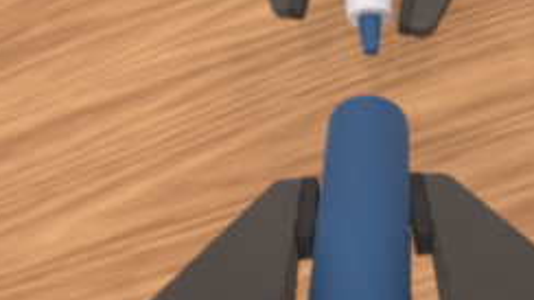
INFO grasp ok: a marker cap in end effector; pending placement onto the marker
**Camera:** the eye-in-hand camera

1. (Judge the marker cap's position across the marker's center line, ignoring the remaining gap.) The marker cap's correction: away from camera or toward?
Away from the camera.

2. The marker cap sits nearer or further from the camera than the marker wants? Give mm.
Nearer, 4.1 mm.

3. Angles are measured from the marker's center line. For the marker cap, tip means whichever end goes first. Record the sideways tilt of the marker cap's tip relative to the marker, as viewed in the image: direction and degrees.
Right, 3°

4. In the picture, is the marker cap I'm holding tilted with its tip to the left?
No

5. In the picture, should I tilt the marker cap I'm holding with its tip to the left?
Yes

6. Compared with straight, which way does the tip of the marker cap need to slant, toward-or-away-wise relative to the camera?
Toward the camera

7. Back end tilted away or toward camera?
toward

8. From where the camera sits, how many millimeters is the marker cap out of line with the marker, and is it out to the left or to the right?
1.0 mm, to the left
